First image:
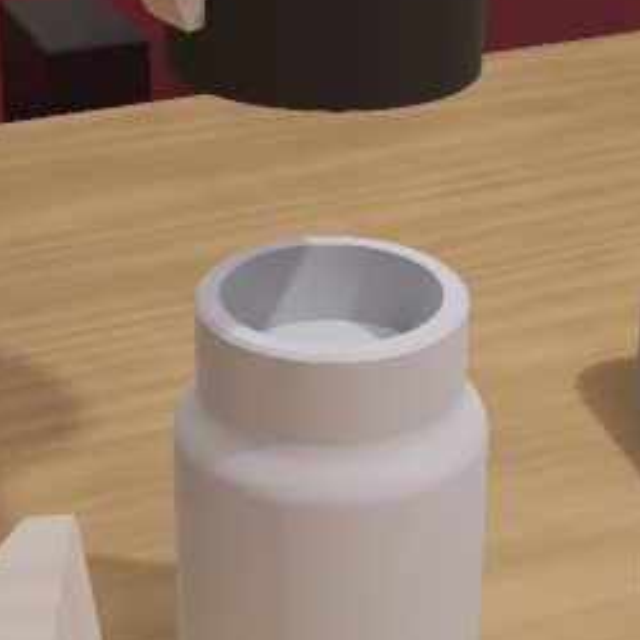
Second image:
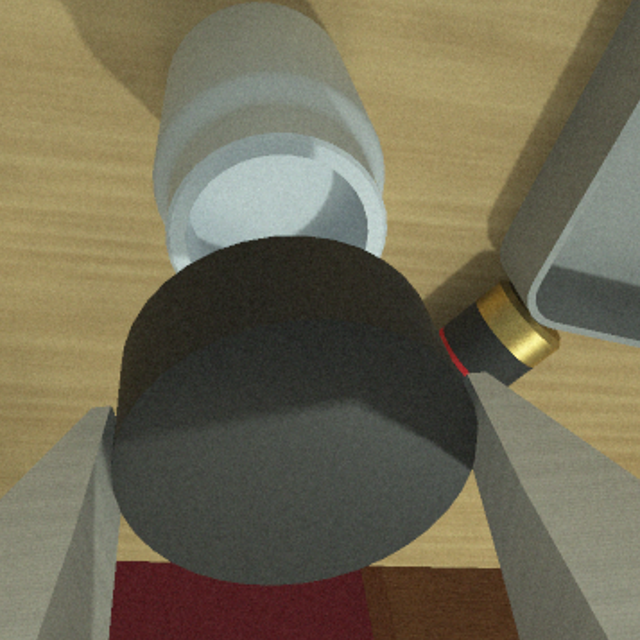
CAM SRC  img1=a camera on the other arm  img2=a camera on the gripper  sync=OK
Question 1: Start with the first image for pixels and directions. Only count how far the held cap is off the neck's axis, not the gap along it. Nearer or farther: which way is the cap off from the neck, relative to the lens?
Nearer
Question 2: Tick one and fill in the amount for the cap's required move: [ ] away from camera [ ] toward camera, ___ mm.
Away from camera, 1.3 mm
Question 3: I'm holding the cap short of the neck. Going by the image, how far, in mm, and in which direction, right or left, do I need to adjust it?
1.8 mm, right
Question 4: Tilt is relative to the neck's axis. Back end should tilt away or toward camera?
toward
